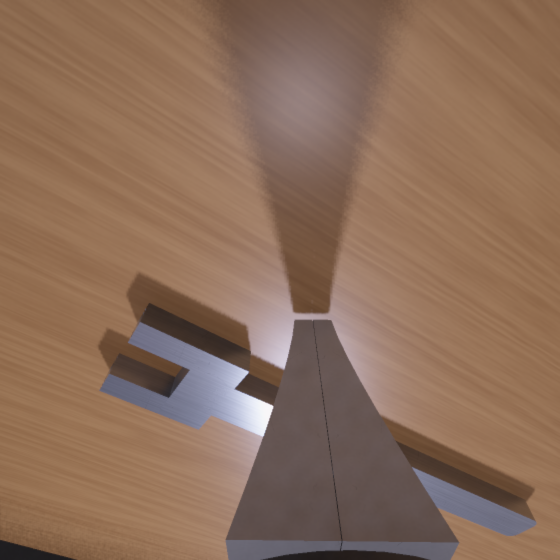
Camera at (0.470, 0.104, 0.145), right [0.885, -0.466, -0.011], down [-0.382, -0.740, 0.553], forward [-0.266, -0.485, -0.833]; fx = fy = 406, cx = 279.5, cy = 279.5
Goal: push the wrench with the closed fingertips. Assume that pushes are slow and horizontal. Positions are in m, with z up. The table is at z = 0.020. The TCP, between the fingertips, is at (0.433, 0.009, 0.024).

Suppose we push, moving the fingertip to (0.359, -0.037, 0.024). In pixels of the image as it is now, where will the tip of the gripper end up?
(215, 443)

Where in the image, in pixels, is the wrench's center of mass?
(339, 441)

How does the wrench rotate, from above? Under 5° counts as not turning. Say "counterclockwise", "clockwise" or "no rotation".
counterclockwise

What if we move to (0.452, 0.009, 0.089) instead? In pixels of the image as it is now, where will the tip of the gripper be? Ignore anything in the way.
(397, 470)

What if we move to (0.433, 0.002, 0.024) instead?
(320, 337)
